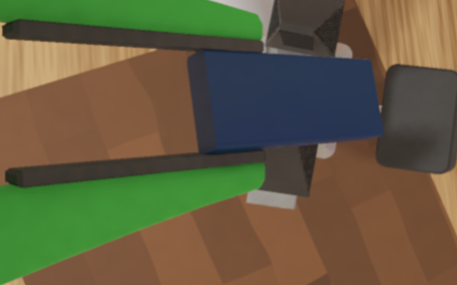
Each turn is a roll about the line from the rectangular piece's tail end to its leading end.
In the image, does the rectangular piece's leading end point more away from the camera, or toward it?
away
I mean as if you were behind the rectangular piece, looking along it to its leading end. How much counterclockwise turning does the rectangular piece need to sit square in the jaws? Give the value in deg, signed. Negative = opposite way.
-13
